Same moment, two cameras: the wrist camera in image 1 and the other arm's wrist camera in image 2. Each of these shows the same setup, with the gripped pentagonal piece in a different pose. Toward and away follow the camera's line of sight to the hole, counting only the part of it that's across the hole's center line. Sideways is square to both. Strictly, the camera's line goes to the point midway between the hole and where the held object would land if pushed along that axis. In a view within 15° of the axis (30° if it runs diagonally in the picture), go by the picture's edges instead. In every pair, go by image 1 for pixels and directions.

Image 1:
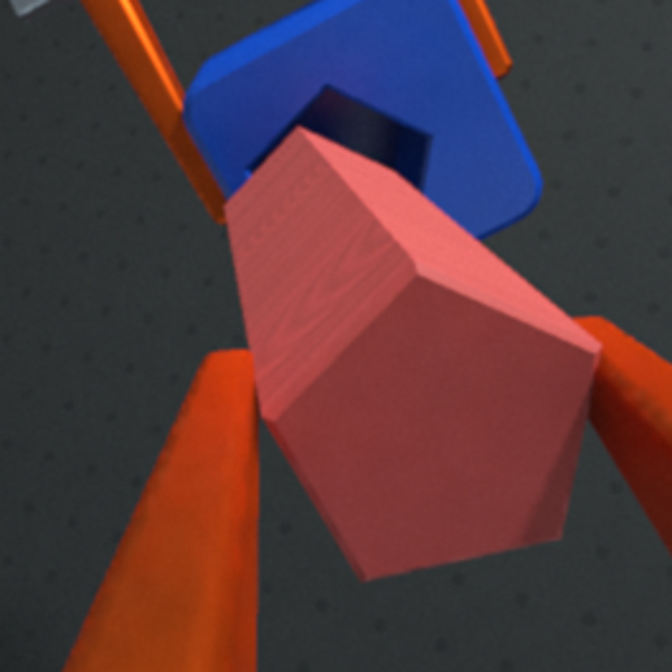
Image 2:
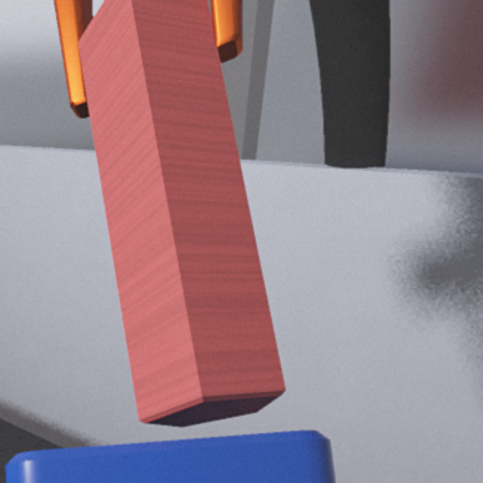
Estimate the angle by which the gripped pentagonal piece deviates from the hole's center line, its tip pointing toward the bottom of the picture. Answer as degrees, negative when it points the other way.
2
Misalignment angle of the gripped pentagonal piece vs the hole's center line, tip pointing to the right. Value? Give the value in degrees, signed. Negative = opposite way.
-4
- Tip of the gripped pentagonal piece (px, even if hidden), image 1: (313, 214)

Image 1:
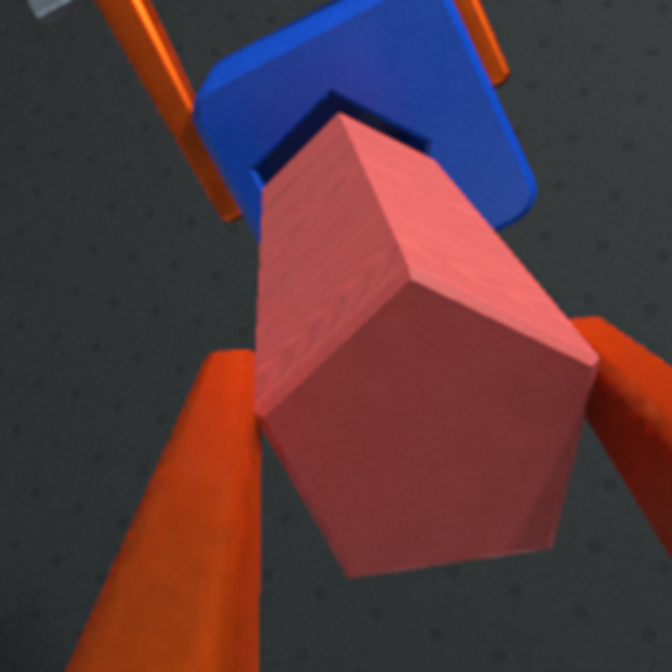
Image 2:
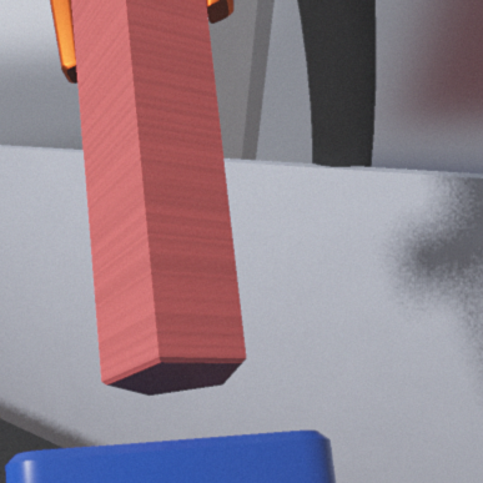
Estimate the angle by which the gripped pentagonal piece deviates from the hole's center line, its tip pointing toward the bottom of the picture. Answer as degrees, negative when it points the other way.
0
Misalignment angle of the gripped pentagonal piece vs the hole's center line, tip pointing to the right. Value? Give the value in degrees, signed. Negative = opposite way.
0
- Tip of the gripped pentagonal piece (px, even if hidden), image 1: (352, 201)

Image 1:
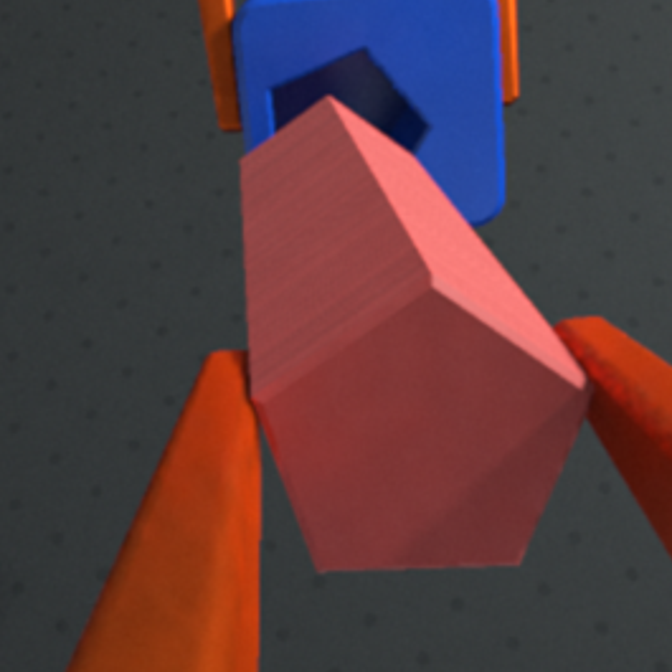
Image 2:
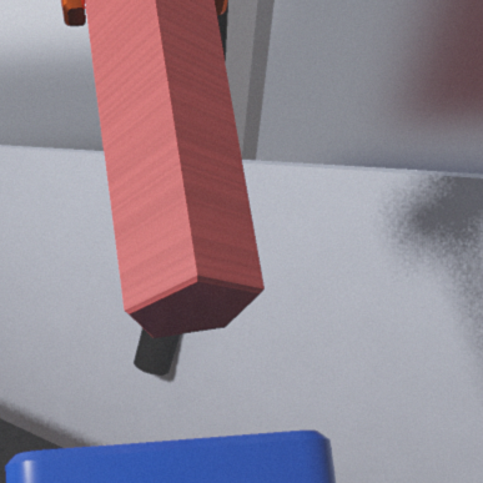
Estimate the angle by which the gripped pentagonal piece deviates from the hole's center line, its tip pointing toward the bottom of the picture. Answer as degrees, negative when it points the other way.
-2
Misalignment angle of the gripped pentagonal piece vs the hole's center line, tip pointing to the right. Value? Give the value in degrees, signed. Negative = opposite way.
-2
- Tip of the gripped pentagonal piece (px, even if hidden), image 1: (326, 185)

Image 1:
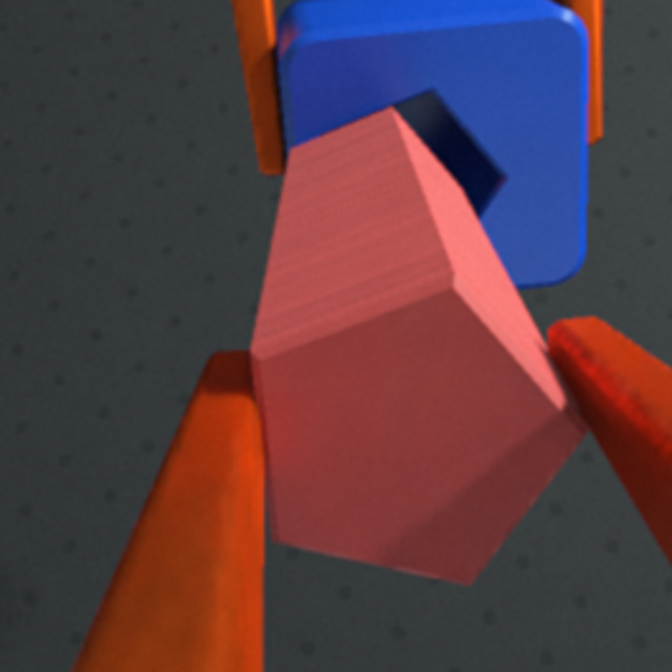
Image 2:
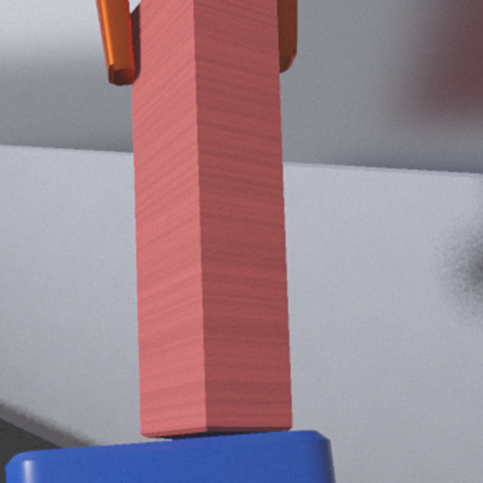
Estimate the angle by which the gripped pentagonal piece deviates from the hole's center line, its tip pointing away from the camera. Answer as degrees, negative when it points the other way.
5
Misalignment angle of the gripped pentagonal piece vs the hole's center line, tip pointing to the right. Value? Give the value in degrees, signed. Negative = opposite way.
2
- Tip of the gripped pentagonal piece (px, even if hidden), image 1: (368, 194)
